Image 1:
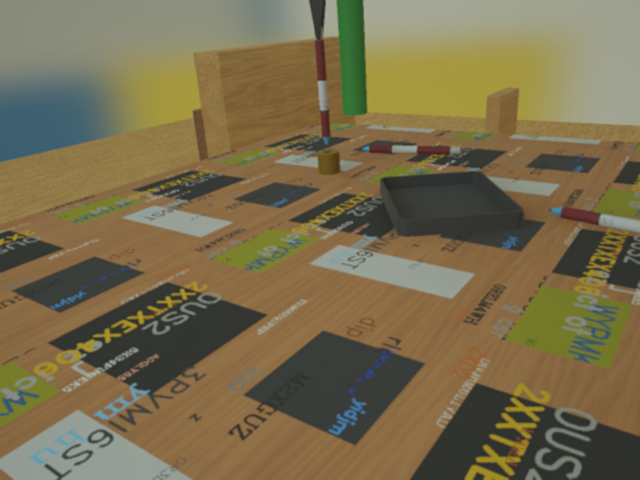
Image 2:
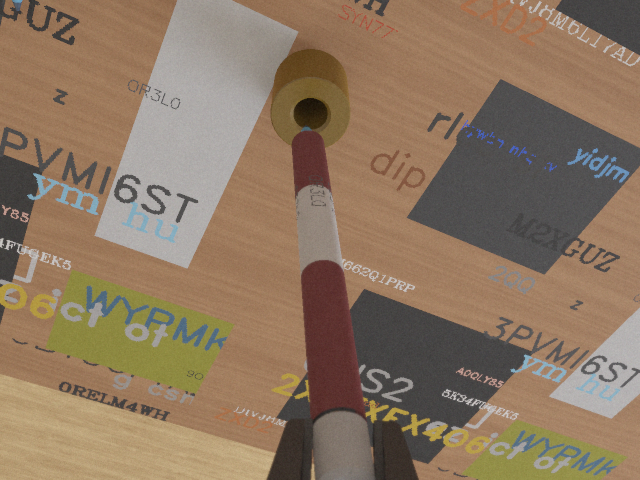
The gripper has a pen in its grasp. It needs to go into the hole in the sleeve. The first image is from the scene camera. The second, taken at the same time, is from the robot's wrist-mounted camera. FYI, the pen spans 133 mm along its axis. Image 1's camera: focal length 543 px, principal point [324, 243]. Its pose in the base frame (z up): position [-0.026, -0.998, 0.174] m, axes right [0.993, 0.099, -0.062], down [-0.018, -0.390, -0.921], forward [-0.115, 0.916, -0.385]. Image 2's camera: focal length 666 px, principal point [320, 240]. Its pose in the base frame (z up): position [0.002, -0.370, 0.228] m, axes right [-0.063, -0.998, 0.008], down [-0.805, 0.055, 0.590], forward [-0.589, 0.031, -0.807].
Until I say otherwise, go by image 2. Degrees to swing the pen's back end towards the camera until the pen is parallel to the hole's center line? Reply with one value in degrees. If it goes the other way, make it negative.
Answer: 0

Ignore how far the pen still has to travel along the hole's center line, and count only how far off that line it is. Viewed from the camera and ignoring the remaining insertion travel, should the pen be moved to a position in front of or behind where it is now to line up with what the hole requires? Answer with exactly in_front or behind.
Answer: in_front

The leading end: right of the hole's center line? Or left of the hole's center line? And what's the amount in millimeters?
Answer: 1.5 mm left

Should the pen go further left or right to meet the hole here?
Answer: right
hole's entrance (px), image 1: [328, 151]
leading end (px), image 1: [327, 146]
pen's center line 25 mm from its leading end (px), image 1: [325, 125]
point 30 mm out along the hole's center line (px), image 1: [326, 126]
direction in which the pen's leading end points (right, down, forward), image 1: [0.07, 0.90, 0.44]
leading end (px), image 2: [305, 126]
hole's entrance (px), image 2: [310, 115]
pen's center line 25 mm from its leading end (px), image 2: [310, 165]
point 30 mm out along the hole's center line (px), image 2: [310, 160]
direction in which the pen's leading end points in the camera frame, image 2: [-0.07, -0.59, 0.80]
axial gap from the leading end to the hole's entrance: 5.5 mm
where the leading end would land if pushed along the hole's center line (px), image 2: [306, 119]
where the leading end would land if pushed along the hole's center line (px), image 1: [327, 151]

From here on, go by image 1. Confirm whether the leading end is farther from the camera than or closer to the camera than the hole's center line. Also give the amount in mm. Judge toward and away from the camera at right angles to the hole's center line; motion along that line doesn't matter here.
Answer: 1.7 mm farther

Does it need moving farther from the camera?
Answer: No.
